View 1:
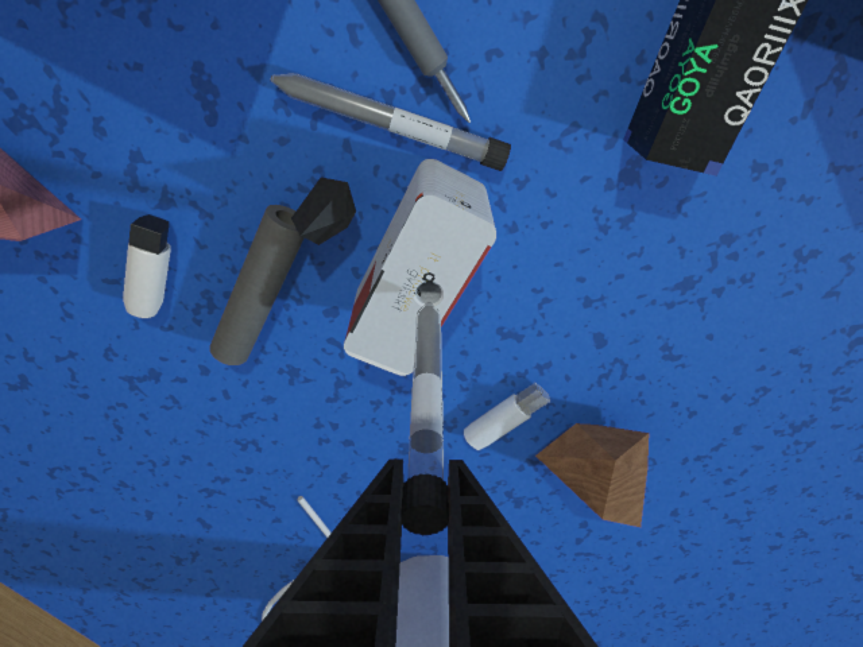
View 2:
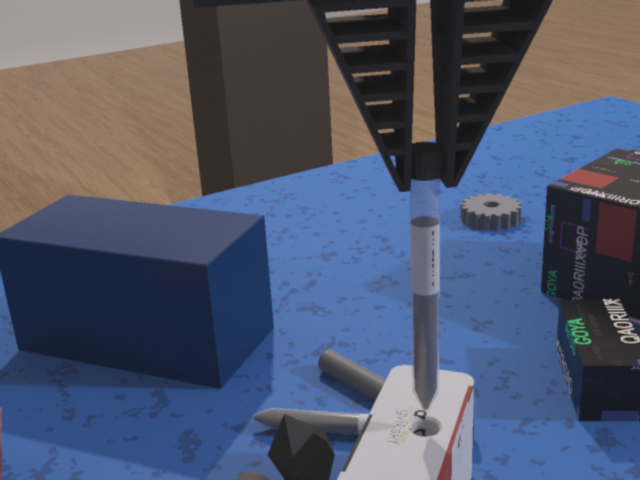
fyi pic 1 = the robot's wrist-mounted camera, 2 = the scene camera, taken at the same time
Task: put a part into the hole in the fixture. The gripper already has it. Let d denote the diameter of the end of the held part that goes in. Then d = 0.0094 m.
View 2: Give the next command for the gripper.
It's lined up and straight, so guide it straight in.

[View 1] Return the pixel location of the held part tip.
[428, 304]

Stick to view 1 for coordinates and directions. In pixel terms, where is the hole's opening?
[428, 294]

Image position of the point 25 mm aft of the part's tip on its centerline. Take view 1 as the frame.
[428, 340]

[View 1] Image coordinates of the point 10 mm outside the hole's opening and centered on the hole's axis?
[428, 307]

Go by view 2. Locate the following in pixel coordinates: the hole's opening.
[425, 426]

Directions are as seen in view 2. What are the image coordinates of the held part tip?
[425, 409]

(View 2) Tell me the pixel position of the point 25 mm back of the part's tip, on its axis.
[425, 350]

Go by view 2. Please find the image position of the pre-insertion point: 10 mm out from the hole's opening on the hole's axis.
[424, 403]

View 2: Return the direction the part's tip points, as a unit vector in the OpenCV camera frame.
[0.05, 0.91, 0.41]

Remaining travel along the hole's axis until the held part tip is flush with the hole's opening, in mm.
7 mm

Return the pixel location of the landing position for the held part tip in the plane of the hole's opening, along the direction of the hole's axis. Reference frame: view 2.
[425, 426]

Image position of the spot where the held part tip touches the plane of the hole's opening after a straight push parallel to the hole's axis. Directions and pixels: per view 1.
[429, 294]
